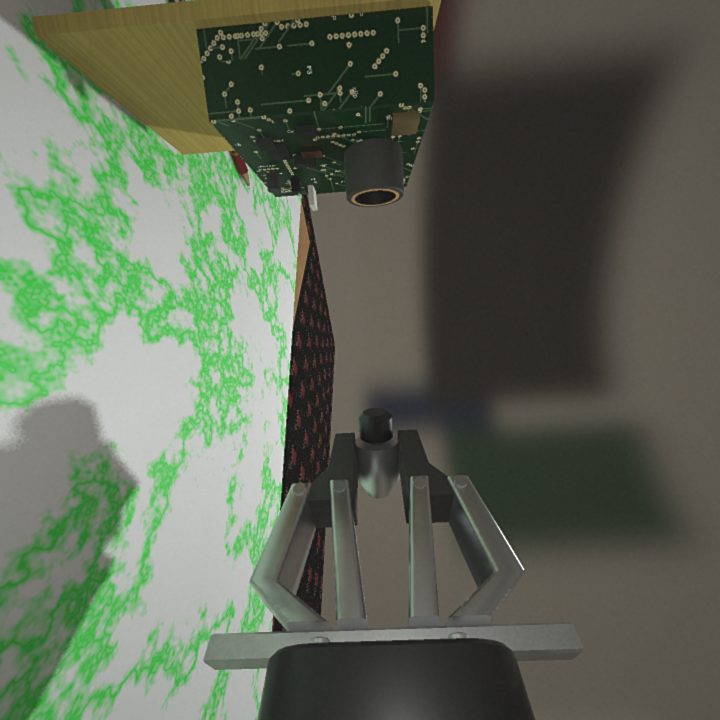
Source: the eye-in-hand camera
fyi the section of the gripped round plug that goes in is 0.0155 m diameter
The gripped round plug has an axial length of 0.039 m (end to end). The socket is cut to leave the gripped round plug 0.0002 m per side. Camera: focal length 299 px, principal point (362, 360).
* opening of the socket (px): (375, 198)
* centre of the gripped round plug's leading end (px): (374, 411)
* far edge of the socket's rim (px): (375, 204)
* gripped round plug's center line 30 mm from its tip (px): (378, 472)
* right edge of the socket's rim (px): (396, 196)
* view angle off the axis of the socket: 72 deg
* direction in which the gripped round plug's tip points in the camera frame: [-0.07, -0.98, -0.18]
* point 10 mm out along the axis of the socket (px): (376, 225)
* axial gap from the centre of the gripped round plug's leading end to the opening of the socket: 87.7 mm
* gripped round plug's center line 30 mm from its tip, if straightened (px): (378, 472)
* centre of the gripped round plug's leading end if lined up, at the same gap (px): (386, 415)
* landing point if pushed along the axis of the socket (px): (362, 204)
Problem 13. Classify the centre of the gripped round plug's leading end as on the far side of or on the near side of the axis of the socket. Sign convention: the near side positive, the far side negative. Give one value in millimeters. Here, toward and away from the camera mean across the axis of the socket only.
-5.6
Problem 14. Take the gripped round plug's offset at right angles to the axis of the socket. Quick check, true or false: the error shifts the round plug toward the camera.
False
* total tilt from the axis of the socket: 0 deg
